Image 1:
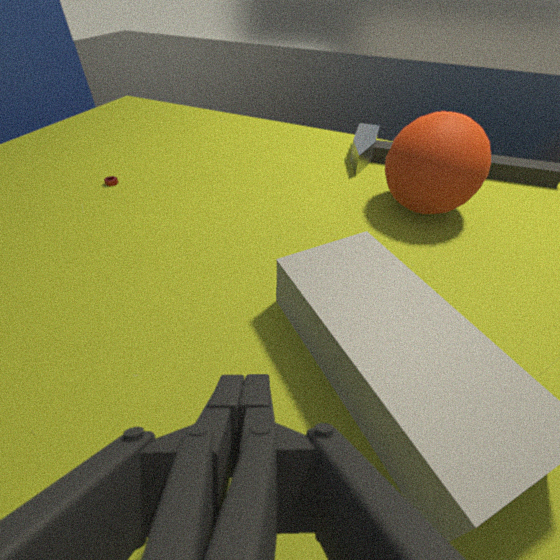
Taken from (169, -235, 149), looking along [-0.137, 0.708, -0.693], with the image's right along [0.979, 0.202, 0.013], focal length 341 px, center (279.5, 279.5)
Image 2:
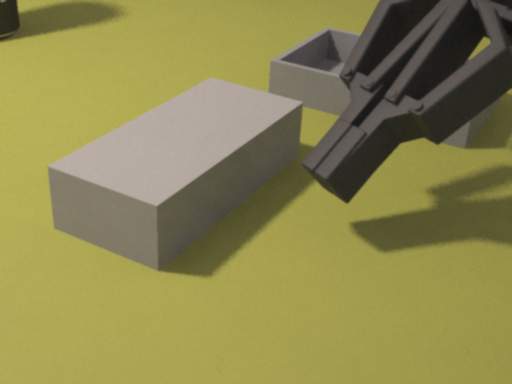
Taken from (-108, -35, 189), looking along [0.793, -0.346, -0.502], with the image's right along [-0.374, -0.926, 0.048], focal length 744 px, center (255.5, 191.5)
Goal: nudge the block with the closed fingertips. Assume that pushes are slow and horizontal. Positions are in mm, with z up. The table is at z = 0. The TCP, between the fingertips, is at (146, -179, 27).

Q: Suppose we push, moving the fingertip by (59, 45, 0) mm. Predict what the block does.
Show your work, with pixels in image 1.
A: The push goes from (245, 404) to (400, 335).
In image 1, it goes mostly right.
The center of mass is at (393, 349). Projected to the push's height, it's at (399, 335).
The push's line passes through the center of mass.
Pushing right, through the center of mass, slides it with almost no turn.
Answer: It slides along with almost no turn.

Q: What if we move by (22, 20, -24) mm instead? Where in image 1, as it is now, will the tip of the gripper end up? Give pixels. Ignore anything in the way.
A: (306, 398)

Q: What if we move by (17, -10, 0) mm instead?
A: (283, 439)

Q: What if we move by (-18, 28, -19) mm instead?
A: (226, 360)
